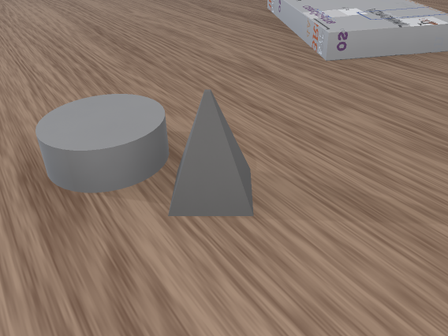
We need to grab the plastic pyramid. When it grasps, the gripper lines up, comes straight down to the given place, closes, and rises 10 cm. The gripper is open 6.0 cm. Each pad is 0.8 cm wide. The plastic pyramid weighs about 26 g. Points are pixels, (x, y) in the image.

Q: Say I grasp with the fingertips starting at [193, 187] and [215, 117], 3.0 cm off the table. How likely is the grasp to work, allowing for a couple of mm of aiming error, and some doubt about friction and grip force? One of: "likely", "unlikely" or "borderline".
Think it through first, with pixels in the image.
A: Way in: clear.
The fingers overlap it by 2.3 cm from their tips.
Width at the pads: 1.8 cm
Once gripped, the pads press on it about 20° from head-on.
Weight: about 26 g
Center of mass: [211, 166], 0.0 cm horizontally from the middle of where it's gripped
The pads can hold that.
Answer: likely
